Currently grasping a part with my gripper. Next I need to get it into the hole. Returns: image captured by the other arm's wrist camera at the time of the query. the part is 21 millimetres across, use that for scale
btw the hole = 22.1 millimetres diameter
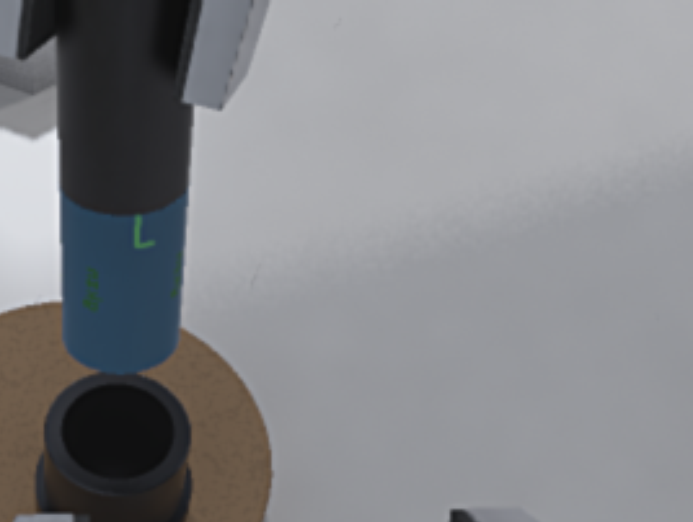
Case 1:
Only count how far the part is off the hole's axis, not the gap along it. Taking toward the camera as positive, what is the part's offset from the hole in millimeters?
-5 mm
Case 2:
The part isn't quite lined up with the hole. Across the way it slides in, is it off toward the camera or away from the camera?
away
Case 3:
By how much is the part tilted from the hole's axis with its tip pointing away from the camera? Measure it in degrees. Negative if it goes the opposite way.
-13
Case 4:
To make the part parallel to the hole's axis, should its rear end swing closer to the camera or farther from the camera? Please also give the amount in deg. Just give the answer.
13° closer
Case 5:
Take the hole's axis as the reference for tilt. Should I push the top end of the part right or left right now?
Right
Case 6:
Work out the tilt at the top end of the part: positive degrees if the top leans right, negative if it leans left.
-3°
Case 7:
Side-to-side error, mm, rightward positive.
-1 mm
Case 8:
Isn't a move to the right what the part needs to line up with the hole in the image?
Yes
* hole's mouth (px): [117, 430]
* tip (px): [120, 336]
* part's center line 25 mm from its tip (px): [123, 216]
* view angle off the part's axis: 51°
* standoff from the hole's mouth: 23 mm
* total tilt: 14°
